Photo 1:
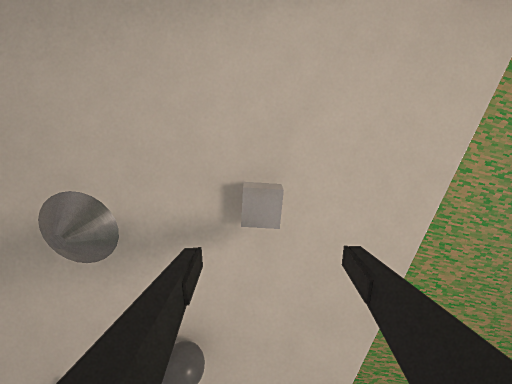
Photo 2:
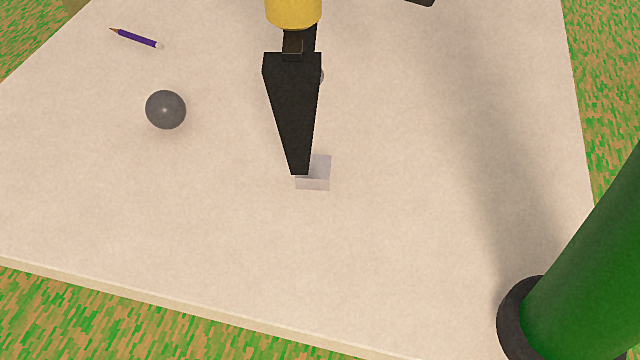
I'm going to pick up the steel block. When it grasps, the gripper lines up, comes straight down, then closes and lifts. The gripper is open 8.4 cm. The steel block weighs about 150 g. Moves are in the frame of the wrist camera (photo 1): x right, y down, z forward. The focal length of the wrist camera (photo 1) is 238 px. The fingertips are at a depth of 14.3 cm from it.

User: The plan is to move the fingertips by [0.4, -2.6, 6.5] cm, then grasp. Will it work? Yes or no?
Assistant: Yes

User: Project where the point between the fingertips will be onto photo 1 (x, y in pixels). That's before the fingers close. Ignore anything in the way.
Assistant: [272, 206]
